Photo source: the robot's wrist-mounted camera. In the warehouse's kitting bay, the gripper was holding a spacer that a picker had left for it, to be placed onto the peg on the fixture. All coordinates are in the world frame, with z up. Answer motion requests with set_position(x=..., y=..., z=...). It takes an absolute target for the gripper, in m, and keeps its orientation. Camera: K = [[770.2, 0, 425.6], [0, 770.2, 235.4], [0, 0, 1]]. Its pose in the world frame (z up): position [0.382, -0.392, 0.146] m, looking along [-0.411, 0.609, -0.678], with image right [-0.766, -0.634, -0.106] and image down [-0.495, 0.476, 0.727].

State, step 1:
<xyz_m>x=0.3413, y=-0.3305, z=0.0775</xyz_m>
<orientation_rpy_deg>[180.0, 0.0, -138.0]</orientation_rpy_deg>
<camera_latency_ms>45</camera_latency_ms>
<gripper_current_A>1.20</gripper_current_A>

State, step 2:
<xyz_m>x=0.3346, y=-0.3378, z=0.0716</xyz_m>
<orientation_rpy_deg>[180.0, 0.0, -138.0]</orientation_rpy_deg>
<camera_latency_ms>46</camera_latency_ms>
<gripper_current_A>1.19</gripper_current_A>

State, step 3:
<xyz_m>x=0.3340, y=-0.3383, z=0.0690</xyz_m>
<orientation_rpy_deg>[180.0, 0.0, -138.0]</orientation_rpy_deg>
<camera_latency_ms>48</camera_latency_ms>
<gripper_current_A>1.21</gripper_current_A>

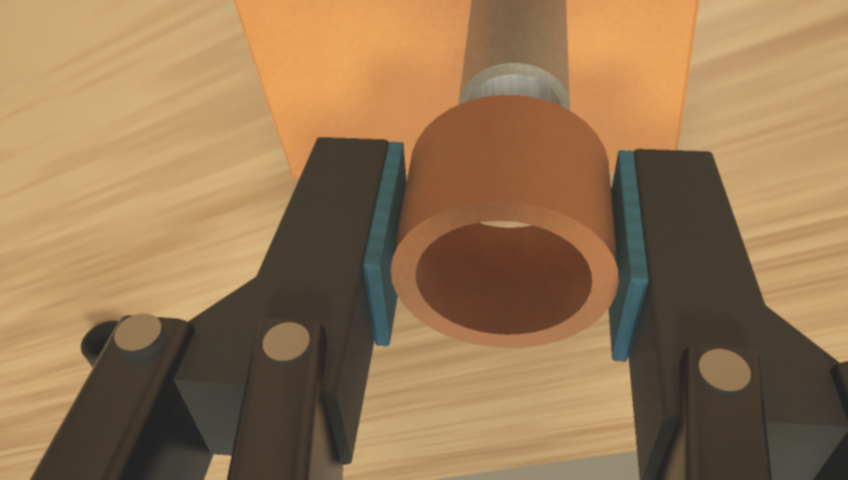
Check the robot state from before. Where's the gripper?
x=0.3340, y=-0.3383, z=0.0690

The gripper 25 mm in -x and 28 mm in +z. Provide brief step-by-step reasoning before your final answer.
Now at x=0.3340, y=-0.3383, z=0.0690
Move by x=-0.0250, y=0.0000, z=0.0280
x: 0.3340 - 0.0250 = 0.3090
y: -0.3383 + 0.0000 = -0.3383
z: 0.0690 + 0.0280 = 0.0970
So: set_position(x=0.3090, y=-0.3383, z=0.0970)

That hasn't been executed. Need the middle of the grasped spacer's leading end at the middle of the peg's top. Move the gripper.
set_position(x=0.3336, y=-0.3384, z=0.0555)
